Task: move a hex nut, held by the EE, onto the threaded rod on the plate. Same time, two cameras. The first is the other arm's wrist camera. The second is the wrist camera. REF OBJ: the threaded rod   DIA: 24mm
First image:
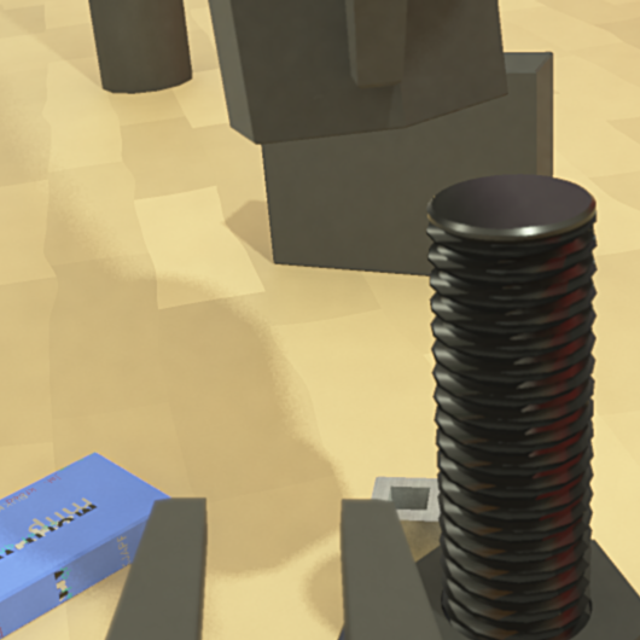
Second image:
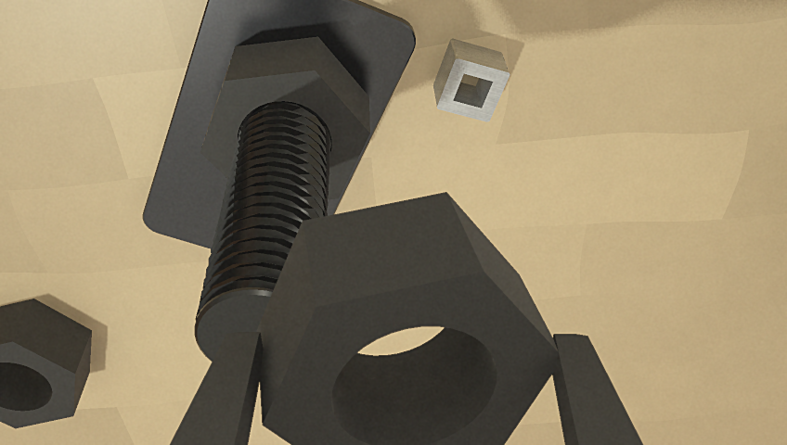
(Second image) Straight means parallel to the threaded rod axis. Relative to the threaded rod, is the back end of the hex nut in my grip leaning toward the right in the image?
Yes
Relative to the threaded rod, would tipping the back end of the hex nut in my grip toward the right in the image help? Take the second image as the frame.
No
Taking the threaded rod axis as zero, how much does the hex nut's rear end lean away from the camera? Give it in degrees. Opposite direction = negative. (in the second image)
-3.8
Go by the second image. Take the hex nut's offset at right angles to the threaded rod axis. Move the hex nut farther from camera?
Yes
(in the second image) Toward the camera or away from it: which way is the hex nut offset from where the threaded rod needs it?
Toward
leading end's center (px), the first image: (363,112)
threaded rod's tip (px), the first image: (510,200)
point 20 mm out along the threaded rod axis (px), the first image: (508,56)
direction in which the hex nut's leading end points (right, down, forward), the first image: [0.17, 0.94, 0.29]
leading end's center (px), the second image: (389,300)
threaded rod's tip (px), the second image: (256,338)
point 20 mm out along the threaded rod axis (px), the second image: (244,426)
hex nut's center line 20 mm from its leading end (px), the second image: (414,388)
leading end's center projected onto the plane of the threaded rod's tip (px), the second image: (388,269)
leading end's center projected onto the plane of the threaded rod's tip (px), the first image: (366,162)
